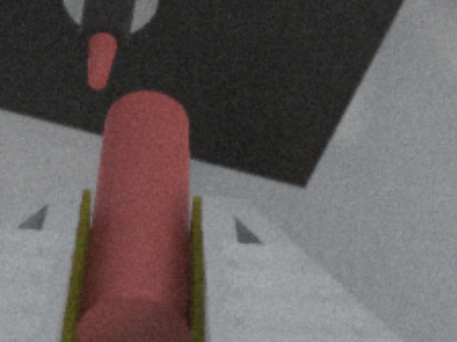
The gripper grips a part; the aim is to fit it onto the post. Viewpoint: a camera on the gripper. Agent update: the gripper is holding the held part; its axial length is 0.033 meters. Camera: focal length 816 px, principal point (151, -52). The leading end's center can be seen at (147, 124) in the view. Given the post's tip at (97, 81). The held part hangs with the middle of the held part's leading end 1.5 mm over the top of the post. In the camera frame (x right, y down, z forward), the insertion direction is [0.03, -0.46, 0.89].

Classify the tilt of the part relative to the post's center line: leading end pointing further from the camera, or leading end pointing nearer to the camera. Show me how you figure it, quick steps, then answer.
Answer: If it were straight, the part would be seen about 40° from end-on
It's seen about 38° from end-on
Its back end leans 40 - 38 = 2° nearer to the camera, so its leading end points further from the camera
Answer: Further
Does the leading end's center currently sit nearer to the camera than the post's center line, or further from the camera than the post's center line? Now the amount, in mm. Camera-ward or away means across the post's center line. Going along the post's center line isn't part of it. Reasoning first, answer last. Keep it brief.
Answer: Leading end at (147, 124), post at (97, 81)
Gap along the axis ≈ 1.5 mm
Pushed straight on, it lands at (147, 116)
Its miss has a component of 30.0 px further from the camera
Scale that way ≈ 5.94 px/mm
Offset = 30.0 / 5.94 = 5.1 mm
Answer: 5.1 mm further
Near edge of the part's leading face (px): (151, 89)
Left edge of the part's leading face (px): (105, 119)
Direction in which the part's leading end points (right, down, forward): [0.04, -0.43, 0.90]
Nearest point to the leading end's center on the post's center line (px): (96, 88)
